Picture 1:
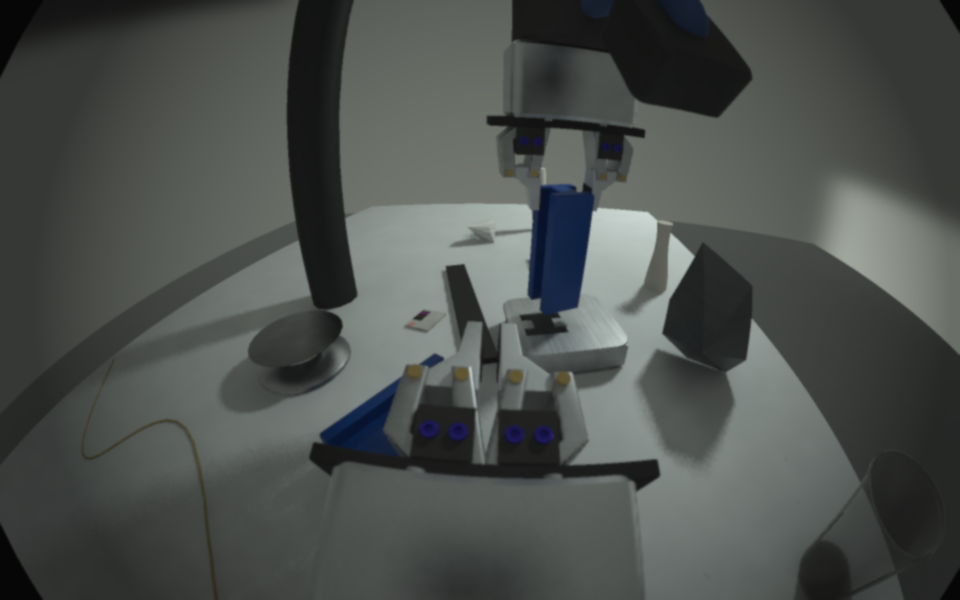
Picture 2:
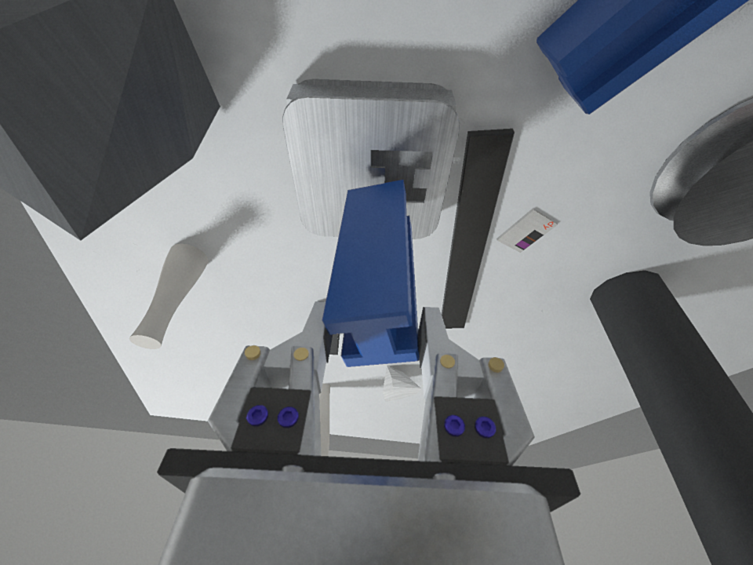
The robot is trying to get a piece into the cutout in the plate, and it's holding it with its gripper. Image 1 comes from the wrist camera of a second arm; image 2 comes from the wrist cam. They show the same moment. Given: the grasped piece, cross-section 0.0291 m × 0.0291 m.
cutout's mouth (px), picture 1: (543, 323)
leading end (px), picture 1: (552, 302)
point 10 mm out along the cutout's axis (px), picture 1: (543, 311)
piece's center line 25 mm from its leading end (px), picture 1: (555, 273)
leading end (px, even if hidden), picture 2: (381, 208)
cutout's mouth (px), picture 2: (399, 178)
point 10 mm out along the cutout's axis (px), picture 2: (400, 189)
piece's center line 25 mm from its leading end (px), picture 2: (379, 236)
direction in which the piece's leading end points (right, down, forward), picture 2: [0.04, -0.70, 0.71]
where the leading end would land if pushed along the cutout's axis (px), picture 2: (381, 195)
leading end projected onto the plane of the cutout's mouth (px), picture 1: (551, 314)
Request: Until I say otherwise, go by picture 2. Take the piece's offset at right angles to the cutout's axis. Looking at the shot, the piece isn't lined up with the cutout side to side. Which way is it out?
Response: Left
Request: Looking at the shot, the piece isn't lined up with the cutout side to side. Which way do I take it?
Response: Right
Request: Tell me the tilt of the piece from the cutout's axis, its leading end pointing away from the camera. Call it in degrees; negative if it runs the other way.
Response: 6
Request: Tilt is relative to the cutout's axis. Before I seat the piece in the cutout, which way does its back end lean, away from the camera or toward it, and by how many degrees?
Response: Toward the camera, by 6 degrees.
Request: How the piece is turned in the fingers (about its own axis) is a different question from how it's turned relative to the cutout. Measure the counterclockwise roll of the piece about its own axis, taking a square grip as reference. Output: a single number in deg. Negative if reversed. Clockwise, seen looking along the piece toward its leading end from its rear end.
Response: 14
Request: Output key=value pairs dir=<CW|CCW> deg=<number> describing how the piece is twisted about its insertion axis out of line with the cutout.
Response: dir=CCW deg=14
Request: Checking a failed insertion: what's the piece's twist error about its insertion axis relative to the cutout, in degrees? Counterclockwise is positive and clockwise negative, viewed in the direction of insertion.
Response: 14°
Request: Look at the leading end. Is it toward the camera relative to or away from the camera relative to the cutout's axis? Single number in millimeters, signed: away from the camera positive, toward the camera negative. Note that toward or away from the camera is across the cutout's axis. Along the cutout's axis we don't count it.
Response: 11
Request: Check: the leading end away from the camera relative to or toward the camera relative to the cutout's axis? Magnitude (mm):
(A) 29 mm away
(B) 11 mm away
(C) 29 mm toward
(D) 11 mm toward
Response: B
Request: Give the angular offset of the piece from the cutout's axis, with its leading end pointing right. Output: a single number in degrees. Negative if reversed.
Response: 1
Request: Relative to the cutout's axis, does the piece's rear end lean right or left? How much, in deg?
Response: 1° left
